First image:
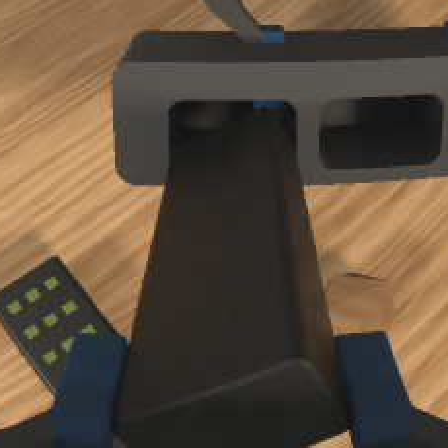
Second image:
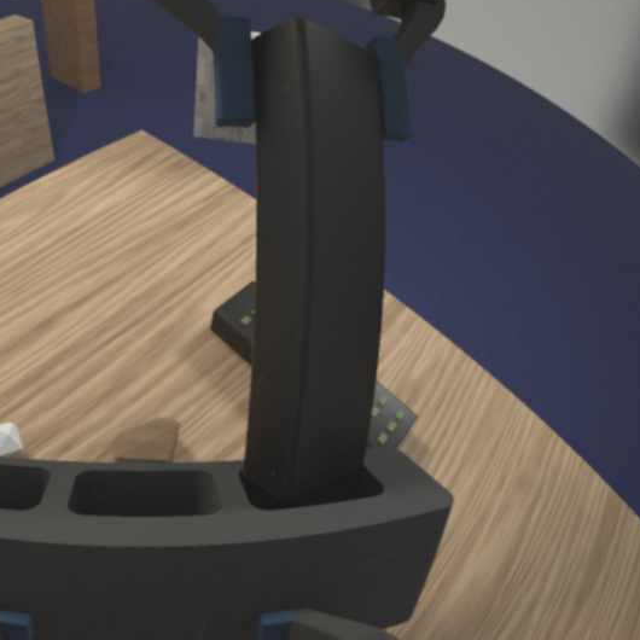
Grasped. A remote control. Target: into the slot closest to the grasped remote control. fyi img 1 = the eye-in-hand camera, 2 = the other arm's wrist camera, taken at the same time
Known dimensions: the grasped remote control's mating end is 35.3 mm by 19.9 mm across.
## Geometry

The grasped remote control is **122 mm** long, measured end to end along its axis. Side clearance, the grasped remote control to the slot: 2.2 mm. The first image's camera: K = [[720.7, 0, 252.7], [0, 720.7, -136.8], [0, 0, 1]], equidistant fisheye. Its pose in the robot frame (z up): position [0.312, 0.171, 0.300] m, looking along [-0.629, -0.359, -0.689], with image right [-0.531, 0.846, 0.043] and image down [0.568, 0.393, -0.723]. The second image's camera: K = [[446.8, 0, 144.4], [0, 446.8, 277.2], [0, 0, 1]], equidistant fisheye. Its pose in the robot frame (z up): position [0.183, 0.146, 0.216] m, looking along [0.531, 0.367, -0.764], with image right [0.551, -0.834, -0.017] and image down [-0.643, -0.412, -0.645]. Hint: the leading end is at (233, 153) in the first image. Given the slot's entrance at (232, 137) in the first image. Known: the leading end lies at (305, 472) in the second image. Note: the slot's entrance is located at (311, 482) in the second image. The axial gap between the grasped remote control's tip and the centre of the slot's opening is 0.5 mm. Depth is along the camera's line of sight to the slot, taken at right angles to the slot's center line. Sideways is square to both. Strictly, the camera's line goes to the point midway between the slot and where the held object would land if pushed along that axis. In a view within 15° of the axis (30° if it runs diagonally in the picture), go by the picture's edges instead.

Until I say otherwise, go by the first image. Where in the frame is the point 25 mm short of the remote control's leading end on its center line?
(232, 187)
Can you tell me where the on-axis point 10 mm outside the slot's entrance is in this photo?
(233, 149)
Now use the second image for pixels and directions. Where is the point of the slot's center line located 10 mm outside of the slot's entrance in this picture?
(315, 451)
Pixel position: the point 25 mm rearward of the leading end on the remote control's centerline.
(315, 392)
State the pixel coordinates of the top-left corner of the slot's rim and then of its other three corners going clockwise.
(235, 468), (355, 456), (391, 493), (253, 512)
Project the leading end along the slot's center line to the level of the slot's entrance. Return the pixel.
(305, 473)
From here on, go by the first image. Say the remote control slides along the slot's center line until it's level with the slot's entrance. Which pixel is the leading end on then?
(233, 152)
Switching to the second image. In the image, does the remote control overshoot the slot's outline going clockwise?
No.
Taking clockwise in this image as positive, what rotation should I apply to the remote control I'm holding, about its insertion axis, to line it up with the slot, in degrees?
+28°
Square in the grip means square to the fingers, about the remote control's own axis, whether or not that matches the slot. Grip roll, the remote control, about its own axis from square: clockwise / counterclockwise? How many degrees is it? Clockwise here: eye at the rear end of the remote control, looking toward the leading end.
28 degrees counterclockwise
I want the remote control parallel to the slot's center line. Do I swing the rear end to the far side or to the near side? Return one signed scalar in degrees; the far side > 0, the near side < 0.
-1
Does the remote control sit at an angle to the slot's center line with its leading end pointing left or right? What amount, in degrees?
0 degrees
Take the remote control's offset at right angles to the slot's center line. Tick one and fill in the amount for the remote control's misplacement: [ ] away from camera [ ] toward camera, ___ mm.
Away from camera, 4.8 mm
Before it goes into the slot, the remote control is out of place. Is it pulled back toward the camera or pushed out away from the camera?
Pushed out
